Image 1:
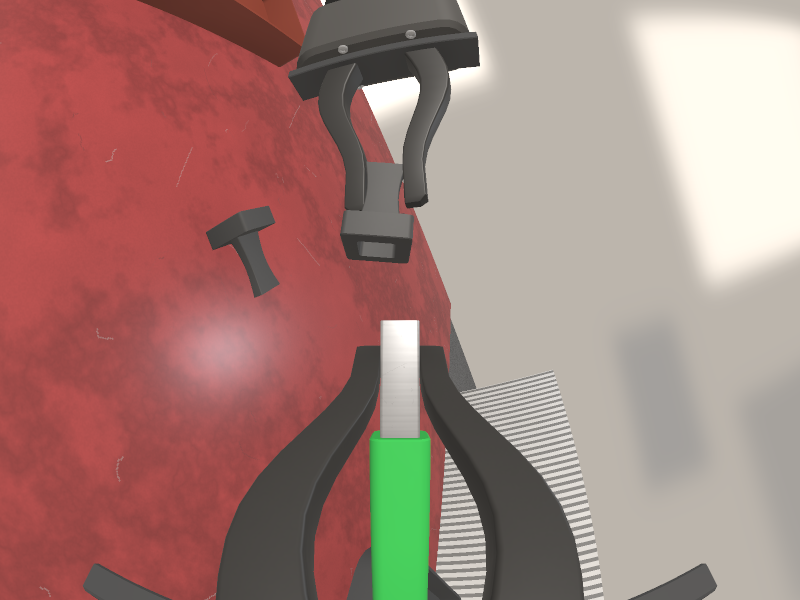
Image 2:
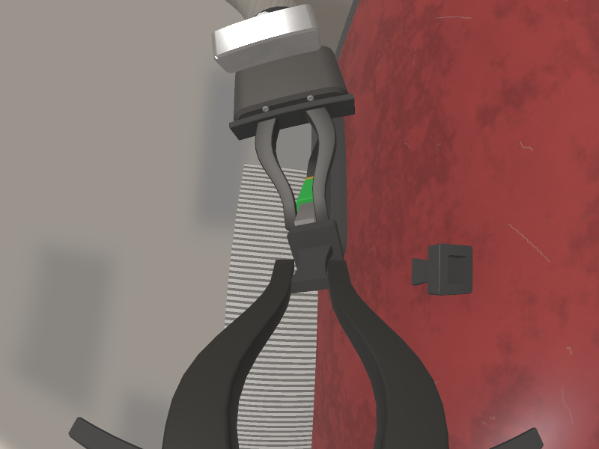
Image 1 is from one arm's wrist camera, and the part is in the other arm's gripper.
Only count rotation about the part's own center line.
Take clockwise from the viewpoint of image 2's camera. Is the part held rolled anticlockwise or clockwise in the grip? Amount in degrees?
anticlockwise, 14.6 degrees
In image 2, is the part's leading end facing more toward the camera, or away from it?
away
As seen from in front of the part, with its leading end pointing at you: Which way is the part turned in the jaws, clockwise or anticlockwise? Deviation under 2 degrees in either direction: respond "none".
clockwise
